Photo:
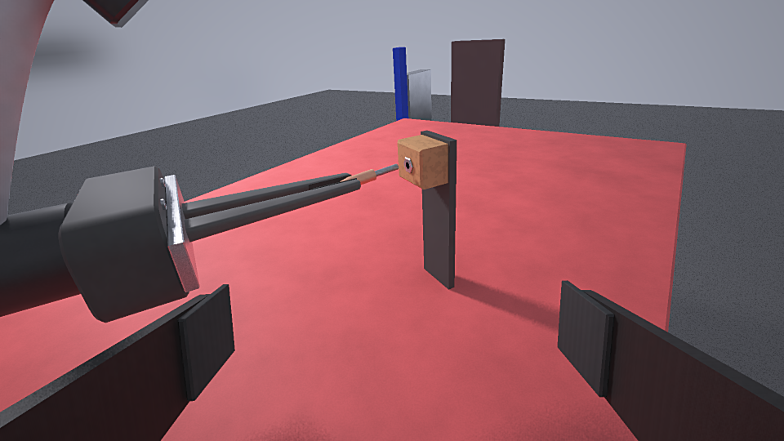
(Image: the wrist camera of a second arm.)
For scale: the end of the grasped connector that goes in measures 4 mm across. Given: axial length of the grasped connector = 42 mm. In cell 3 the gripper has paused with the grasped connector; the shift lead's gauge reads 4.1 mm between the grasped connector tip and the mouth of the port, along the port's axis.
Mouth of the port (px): [407, 165]
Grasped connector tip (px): [397, 166]
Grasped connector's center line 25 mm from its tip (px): [364, 177]
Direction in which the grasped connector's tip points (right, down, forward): [0.86, -0.34, 0.38]
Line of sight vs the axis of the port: 61°
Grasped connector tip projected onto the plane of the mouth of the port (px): [403, 165]

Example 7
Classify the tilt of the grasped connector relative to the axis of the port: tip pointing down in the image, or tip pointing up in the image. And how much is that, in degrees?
Up, 5°

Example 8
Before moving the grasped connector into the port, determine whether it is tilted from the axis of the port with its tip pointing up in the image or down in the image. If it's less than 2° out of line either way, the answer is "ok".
Up

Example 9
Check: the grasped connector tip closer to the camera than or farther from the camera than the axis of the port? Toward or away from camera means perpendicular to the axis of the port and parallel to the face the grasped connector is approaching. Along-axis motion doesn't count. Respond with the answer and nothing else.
Farther
